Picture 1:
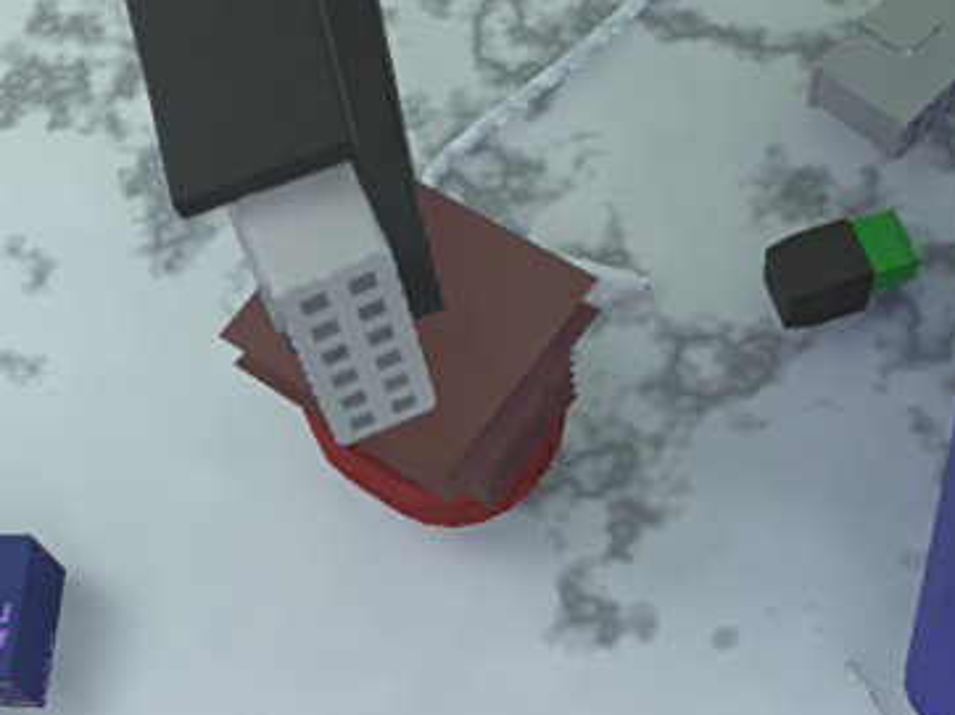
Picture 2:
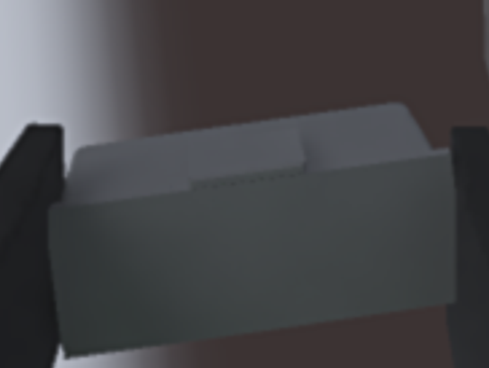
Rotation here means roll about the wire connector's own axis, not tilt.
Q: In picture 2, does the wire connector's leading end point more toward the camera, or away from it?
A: Away

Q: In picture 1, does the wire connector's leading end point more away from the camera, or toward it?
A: Toward

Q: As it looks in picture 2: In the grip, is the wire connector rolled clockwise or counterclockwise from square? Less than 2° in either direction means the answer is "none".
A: Counterclockwise
